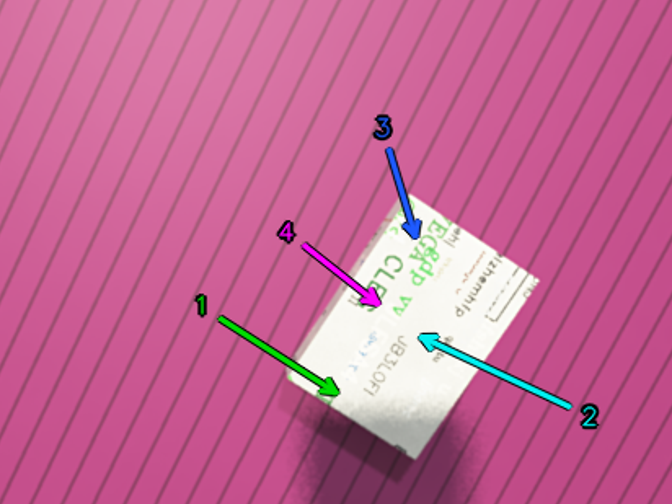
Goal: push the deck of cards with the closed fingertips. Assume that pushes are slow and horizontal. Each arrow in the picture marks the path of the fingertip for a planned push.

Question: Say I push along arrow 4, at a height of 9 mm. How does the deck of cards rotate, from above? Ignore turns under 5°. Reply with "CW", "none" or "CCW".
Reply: none
